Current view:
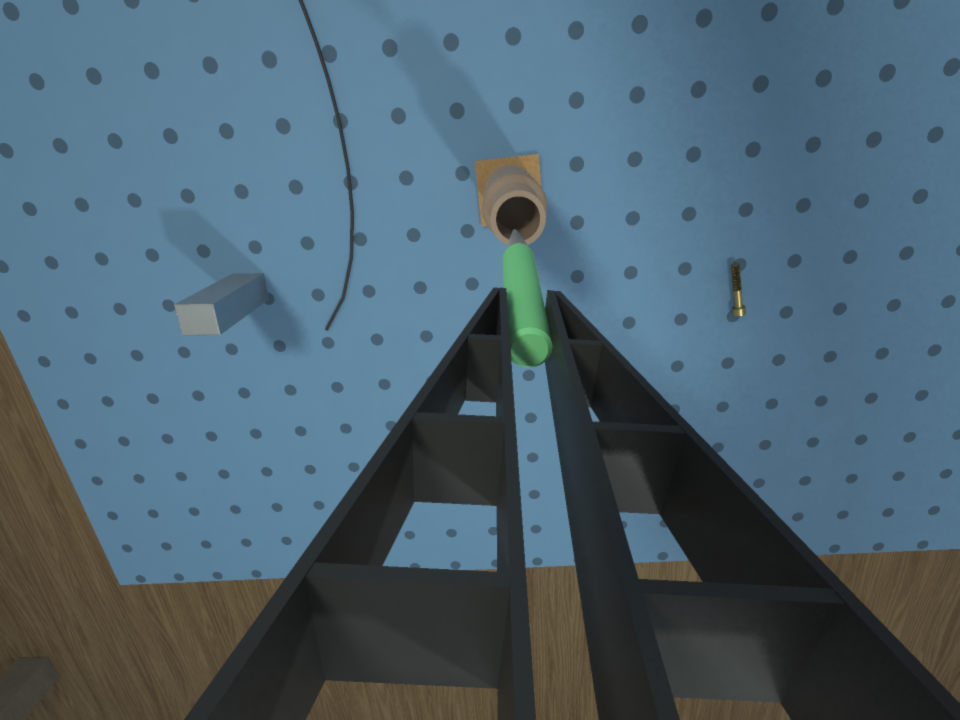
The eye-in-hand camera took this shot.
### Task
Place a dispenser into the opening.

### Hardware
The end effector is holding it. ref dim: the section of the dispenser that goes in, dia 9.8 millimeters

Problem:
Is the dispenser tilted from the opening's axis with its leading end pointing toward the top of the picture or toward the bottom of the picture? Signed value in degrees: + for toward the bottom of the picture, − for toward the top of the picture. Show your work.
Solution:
Leading end at (515, 231)
50 mm back along its center line: (521, 284)
If it were straight, that would be at (522, 262)
The difference has a component of 21.8 px toward the bottom of the picture
At about 3.54 px/mm, that's 21.8 / 3.54 = 6.2 mm
Its rear end leans asin(6.2 / 50) = 7° that way, so its leading end points toward the top of the picture
So: -7
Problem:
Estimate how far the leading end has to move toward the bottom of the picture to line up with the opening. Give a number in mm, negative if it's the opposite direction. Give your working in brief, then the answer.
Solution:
Leading end at (515, 231), opening at (518, 219)
Gap along the axis ≈ 17.3 mm
Pushed straight in, it lands at (513, 224)
Its miss has a component of 5.2 px toward the bottom of the picture
Scale that way ≈ 2.6 px/mm
Offset = 5.2 / 2.6 = 2.0 mm
So: -2.0
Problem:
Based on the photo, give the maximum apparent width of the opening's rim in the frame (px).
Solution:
45
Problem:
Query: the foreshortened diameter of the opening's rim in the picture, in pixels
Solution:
44
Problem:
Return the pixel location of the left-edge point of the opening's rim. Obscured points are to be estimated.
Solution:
(496, 219)
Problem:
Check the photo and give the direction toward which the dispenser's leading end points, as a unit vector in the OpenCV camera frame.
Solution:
[0.02, -0.51, 0.86]
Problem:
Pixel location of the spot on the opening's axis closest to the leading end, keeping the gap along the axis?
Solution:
(520, 226)
